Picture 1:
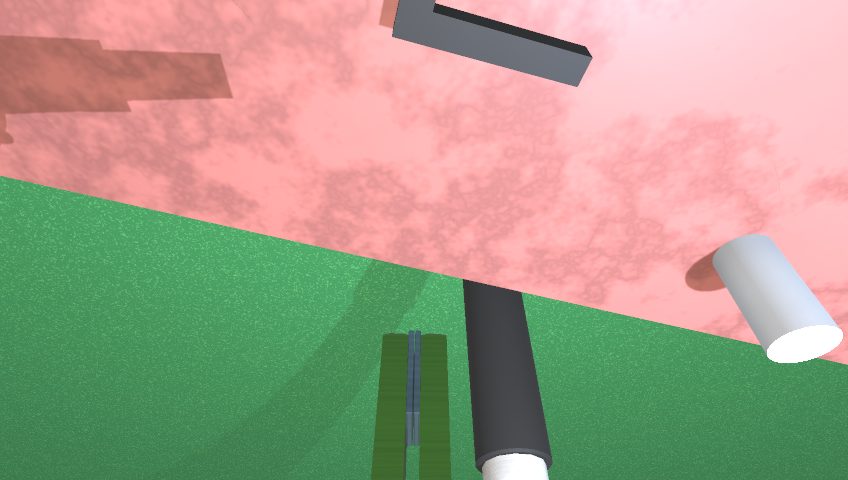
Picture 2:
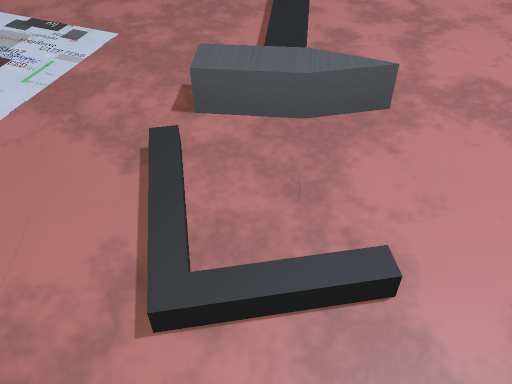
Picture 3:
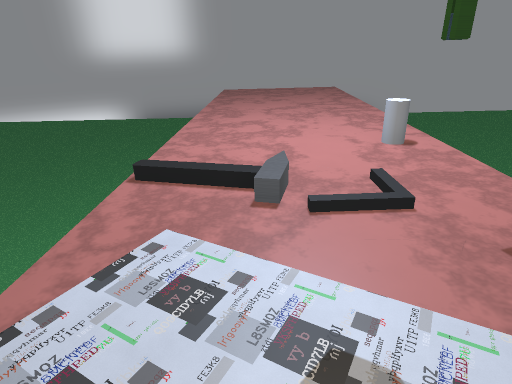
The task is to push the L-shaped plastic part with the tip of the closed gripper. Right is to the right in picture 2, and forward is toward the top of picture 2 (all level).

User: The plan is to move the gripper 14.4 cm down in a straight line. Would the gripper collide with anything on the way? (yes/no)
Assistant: no
